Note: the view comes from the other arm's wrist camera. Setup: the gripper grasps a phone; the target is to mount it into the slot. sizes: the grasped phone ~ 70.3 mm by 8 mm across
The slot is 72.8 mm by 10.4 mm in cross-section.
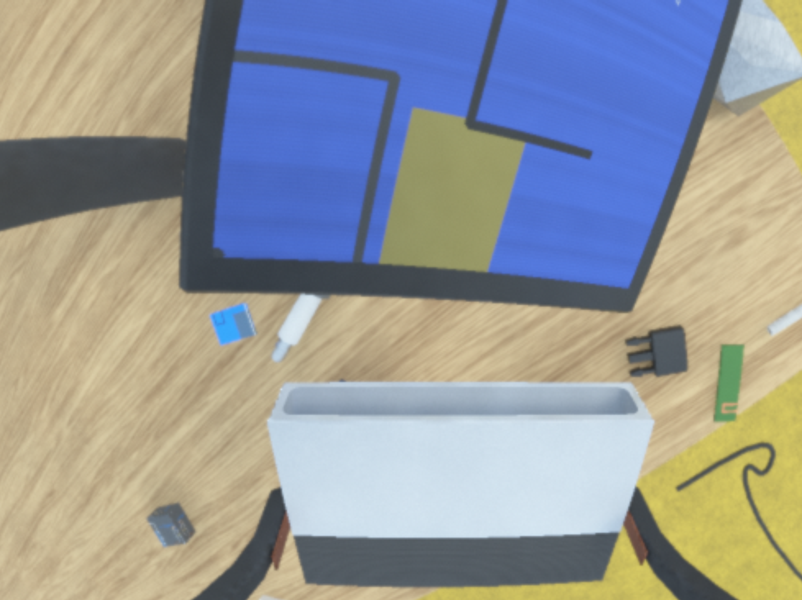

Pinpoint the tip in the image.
(439, 289)
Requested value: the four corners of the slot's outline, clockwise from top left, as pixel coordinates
(291, 386), (626, 387), (641, 414), (280, 414)
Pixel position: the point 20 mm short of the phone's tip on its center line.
(475, 152)
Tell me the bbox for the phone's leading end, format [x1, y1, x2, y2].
[184, 271, 627, 313]
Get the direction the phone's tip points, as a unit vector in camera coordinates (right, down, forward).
[-0.22, 0.81, 0.55]
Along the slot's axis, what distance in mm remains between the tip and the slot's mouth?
31.3 mm
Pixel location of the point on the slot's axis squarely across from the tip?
(468, 249)
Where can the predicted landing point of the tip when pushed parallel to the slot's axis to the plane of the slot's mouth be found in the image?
(437, 462)
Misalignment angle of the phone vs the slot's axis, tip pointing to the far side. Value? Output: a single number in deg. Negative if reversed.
1
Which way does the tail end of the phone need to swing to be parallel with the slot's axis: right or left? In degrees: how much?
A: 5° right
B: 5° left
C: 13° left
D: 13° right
C
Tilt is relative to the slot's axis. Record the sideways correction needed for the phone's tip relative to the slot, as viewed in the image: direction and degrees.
Right, 13°
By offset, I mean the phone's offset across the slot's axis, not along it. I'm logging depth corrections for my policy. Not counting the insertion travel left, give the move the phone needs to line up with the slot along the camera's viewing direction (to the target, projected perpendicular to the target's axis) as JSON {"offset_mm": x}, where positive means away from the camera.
{"offset_mm": 19.5}
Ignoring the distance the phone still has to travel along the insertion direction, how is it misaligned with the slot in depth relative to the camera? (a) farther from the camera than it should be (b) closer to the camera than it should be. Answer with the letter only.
b
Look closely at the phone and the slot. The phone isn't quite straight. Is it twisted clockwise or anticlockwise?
anticlockwise
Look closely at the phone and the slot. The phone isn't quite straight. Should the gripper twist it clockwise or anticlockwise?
clockwise
